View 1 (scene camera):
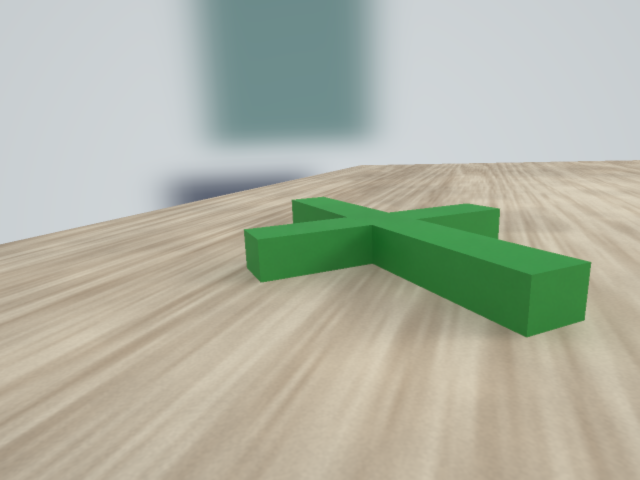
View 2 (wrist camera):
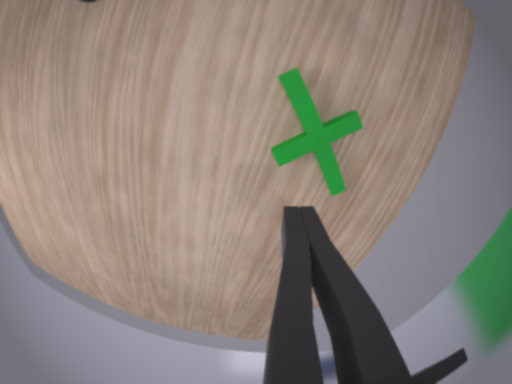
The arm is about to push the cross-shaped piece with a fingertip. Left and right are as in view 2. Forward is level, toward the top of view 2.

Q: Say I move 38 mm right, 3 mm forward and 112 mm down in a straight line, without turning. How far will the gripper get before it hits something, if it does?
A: All the way
